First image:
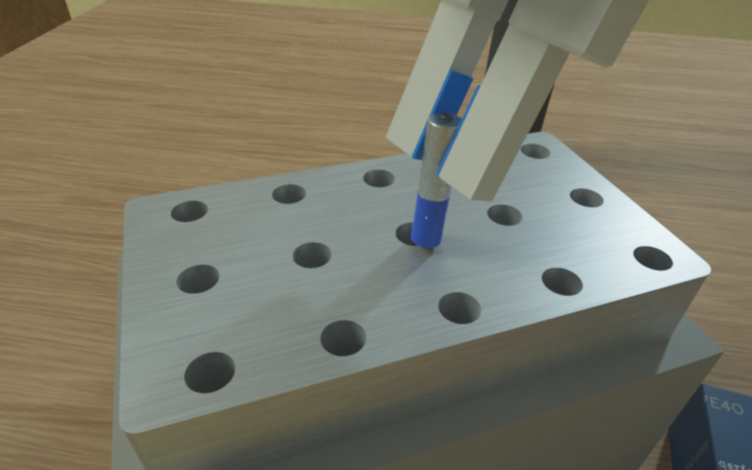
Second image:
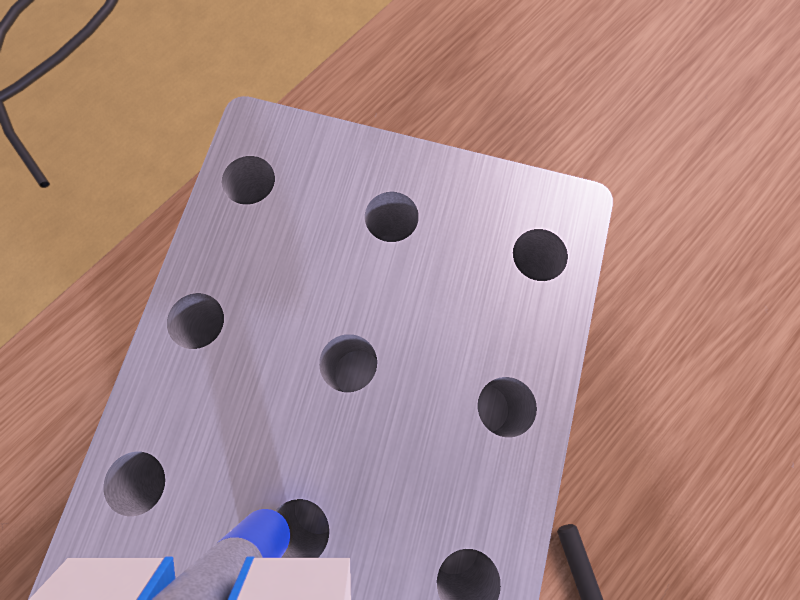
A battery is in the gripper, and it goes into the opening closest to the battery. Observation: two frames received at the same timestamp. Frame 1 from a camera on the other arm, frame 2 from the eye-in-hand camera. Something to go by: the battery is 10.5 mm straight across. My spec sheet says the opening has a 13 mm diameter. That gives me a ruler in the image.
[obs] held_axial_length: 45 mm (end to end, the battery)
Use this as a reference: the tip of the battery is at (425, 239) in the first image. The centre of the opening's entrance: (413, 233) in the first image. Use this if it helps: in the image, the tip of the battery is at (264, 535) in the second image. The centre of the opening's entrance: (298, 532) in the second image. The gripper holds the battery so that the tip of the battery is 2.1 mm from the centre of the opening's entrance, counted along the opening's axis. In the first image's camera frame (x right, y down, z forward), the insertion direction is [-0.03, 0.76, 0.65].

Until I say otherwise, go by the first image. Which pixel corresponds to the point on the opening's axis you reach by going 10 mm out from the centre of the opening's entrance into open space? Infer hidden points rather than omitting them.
(415, 211)

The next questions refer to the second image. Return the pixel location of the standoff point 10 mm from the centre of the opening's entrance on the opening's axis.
(287, 544)

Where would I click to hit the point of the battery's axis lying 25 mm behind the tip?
(219, 586)

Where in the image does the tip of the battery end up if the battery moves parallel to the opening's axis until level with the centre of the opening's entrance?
(267, 533)

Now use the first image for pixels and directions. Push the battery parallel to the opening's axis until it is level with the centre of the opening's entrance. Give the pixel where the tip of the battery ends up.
(425, 243)

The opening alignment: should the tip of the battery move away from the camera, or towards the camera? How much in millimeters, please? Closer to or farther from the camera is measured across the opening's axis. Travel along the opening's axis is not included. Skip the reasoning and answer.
away, 5 mm

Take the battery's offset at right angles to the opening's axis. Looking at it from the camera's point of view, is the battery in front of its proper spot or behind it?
front

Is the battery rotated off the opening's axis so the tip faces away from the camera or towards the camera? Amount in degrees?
towards, 2°

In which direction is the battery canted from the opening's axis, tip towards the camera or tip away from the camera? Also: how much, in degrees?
towards, 2°

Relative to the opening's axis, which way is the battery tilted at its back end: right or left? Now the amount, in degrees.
right, 3°

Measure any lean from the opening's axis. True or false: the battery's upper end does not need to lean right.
true

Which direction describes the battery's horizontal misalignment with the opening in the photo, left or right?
Right

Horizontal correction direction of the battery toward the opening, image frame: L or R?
L
